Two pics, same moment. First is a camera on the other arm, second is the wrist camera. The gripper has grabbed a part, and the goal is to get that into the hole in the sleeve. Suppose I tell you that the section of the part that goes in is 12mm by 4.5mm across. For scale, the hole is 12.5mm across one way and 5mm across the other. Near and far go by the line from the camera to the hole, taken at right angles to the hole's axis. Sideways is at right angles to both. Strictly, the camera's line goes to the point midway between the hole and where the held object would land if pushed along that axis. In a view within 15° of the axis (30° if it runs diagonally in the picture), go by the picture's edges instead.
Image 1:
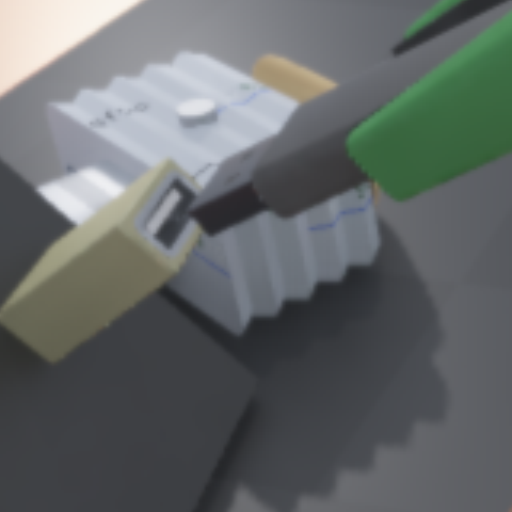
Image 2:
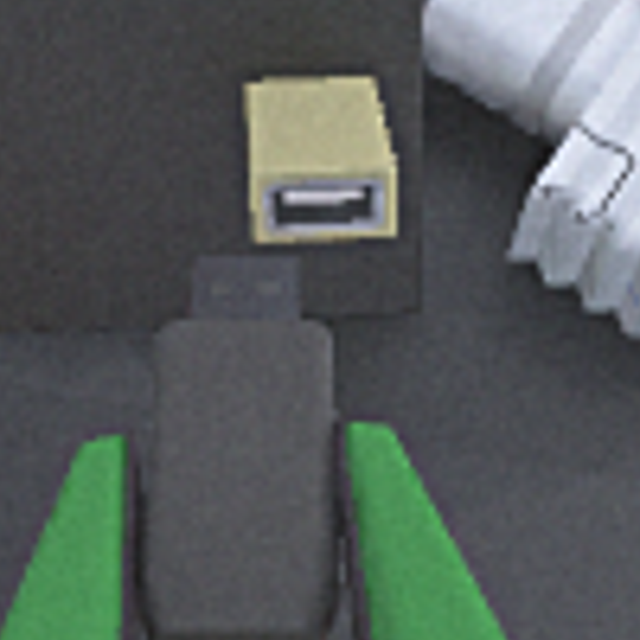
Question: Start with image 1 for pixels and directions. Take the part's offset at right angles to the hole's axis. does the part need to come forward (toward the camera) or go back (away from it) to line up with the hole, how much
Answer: back, 10 mm
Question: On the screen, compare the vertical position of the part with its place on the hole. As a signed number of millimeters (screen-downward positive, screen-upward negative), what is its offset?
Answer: +2 mm
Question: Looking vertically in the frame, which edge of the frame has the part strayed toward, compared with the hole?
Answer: The bottom edge
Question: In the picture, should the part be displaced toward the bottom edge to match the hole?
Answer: No
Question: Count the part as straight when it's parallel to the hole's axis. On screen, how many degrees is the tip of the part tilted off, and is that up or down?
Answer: 9°, up
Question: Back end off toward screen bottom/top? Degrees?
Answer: Toward screen bottom, 9°
